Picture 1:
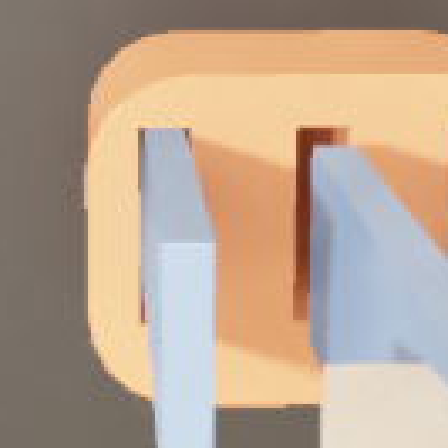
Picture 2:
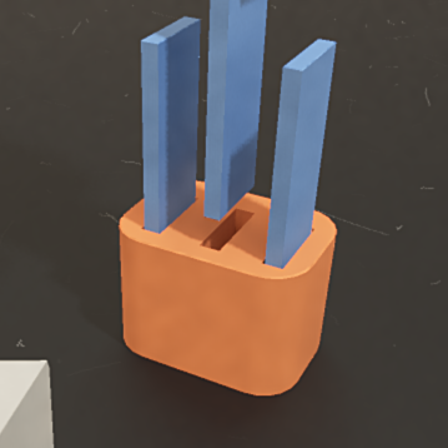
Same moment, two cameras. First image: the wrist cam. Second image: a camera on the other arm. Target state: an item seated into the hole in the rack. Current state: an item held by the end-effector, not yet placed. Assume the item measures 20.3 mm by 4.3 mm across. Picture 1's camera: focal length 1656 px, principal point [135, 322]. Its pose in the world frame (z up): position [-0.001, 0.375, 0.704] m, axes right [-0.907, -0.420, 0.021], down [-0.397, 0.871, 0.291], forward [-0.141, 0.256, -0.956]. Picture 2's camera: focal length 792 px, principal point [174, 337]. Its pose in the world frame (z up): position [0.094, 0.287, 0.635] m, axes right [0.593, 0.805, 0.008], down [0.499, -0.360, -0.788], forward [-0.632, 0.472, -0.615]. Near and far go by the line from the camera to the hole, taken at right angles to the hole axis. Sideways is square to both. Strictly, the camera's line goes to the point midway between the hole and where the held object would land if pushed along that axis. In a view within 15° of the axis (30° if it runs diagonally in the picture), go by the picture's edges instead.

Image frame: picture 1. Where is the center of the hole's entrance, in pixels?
[320, 225]

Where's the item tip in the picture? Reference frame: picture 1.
[330, 244]

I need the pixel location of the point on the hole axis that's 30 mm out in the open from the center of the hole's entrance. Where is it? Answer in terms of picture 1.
[363, 304]

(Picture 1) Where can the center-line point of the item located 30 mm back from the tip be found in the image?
[379, 329]

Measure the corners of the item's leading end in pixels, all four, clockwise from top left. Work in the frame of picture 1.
[312, 146], [354, 146], [348, 338], [307, 338]

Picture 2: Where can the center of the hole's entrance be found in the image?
[228, 228]

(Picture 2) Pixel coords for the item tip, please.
[229, 201]

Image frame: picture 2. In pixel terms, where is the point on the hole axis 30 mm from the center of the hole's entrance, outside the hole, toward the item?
[234, 115]

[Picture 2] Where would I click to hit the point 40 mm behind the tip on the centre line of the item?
[238, 37]

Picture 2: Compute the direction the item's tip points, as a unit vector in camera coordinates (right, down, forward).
[0.00, 0.79, 0.62]

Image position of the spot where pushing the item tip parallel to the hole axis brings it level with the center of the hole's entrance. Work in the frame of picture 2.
[228, 228]

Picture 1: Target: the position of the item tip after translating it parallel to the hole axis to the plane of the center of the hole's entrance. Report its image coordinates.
[320, 226]

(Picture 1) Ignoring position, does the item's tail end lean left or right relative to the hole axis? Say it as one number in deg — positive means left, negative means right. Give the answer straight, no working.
0

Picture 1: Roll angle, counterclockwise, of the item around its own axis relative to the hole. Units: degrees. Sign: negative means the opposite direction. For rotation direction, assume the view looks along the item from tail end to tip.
0
